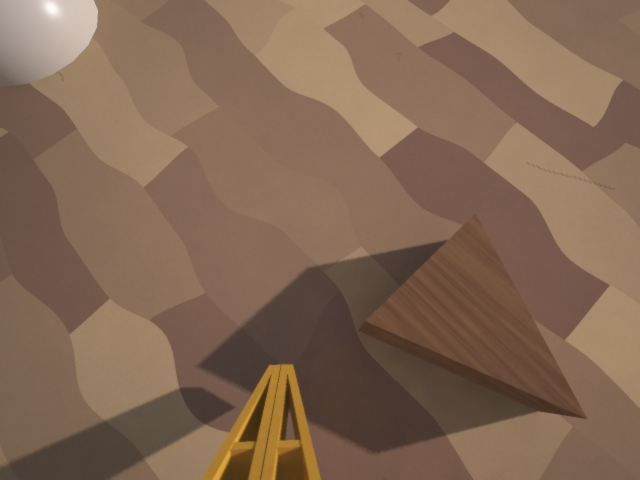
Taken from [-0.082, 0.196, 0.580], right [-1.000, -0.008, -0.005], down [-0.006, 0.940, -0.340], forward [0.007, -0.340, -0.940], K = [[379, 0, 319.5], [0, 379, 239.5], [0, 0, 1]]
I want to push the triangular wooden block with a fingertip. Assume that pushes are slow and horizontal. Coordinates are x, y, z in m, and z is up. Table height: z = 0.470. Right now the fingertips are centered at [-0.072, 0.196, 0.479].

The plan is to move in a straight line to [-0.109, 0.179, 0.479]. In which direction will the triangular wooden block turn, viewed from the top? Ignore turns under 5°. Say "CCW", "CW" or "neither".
CW
